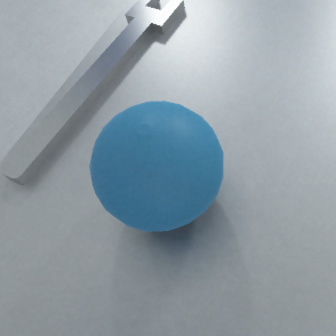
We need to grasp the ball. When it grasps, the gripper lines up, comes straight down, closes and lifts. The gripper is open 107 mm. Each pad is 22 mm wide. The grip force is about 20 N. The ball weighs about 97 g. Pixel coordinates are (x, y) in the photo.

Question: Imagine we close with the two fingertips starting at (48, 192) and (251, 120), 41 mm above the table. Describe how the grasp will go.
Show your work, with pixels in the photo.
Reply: Way in: clear.
The fingers overlap it by 26 mm from their tips.
Width at the pads: 64 mm
Once gripped, the pads press on it about 10° from head-on.
Weight: about 97 g
Center of mass: (159, 165), 3 mm horizontally from the middle of where it's gripped
The pads can hold that.
Answer: It's held firmly, and lifts cleanly.
